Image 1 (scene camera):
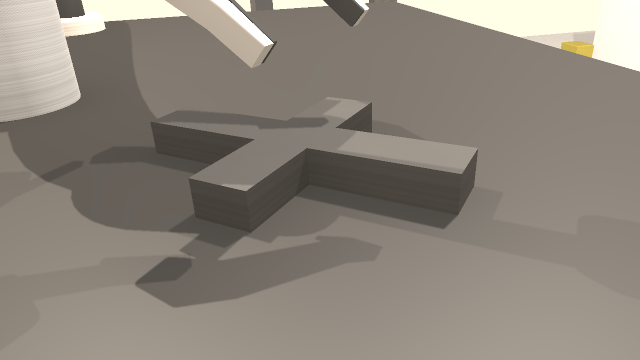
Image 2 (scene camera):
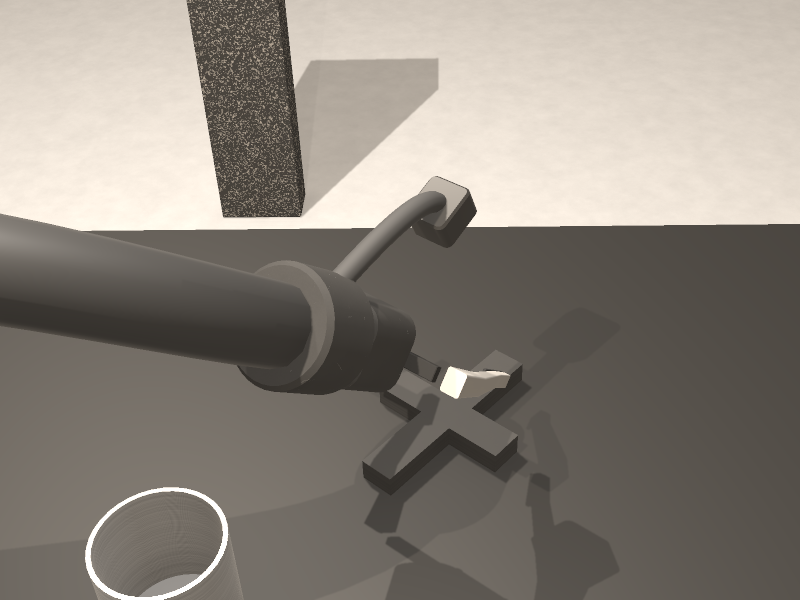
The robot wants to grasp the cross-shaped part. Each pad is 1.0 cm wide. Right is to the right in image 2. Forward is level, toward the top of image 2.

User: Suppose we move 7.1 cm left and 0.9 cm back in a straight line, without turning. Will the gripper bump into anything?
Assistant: No
